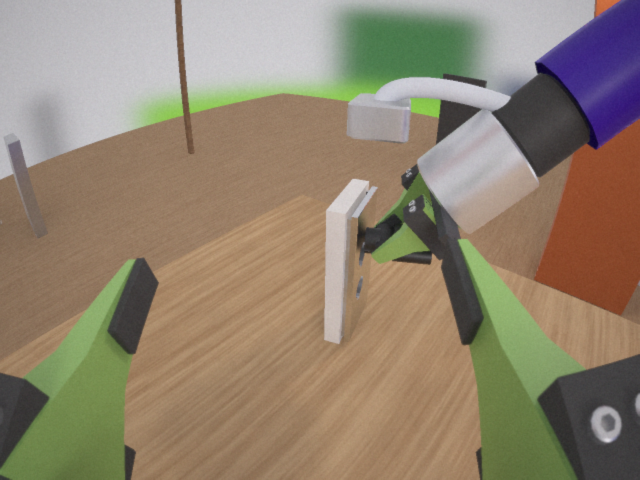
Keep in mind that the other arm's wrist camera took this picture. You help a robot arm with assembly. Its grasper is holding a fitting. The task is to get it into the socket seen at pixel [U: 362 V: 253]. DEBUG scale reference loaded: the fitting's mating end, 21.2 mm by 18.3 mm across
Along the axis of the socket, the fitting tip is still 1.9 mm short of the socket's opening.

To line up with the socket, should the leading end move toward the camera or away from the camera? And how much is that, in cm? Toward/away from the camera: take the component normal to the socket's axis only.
Hard to tell from this view: probably between 0.30 cm toward and 1.50 cm away. I'd look again from closer, or from another side.
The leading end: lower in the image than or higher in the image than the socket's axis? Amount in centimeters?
higher, 1.16 cm
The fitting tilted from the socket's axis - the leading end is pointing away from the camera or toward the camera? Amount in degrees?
toward, 10°
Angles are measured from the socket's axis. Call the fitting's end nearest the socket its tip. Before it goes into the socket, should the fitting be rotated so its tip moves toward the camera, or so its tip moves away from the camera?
It should be rotated so its tip moves away from the camera.
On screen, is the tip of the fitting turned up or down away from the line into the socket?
down
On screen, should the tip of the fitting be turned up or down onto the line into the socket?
up
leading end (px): [365, 238]
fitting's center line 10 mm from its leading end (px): [378, 240]
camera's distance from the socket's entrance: 28.8 cm
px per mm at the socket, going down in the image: 1.3
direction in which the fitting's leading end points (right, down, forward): [-0.98, -0.10, 0.15]
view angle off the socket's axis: 79°
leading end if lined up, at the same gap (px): [364, 254]
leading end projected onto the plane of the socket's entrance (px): [362, 238]
